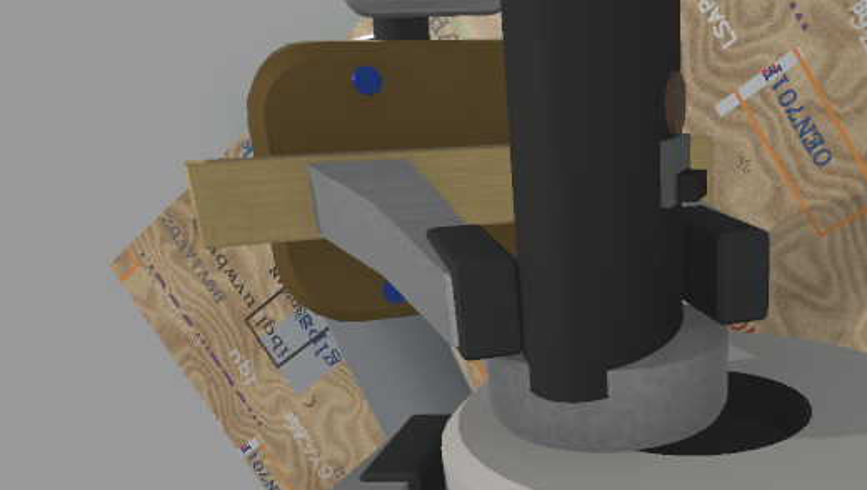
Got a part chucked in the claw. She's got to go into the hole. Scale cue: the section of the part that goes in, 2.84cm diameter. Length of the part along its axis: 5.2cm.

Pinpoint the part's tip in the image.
(610, 404)

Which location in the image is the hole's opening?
(694, 407)

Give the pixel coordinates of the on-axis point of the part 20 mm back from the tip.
(604, 241)

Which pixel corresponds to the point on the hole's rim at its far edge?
(689, 369)

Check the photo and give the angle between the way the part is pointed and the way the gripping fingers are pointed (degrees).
90

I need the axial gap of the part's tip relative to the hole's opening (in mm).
1

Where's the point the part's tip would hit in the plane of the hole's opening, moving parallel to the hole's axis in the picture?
(610, 408)

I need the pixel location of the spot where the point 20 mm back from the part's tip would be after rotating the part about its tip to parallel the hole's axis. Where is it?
(603, 240)

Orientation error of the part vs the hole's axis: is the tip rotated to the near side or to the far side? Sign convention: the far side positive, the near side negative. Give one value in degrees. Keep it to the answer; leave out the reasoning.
1

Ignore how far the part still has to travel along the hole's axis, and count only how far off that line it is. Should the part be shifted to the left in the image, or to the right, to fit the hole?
It should be shifted to the right.

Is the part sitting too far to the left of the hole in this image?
Yes

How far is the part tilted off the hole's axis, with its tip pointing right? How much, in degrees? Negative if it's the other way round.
-1

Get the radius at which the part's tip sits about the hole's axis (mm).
10
